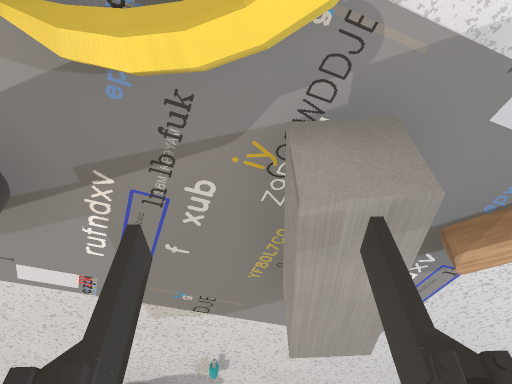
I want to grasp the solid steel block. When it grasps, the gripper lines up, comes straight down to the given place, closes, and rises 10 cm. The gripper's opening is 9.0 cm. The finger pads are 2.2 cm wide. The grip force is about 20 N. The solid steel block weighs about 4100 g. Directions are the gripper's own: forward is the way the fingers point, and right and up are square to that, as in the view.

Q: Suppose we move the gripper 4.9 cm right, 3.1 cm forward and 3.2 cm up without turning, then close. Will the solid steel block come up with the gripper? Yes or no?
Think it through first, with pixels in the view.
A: Open fingertips: [261, 130] and [476, 124]
Their height above the table: 3.3 cm
Way in: clear.
Between the pads: nothing. They close 0.4 cm to the side of it.
Answer: No

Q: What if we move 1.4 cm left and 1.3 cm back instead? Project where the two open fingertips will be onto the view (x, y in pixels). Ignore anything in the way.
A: [102, 270] and [336, 263]

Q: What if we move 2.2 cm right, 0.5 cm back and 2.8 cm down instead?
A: [206, 286] and [402, 280]
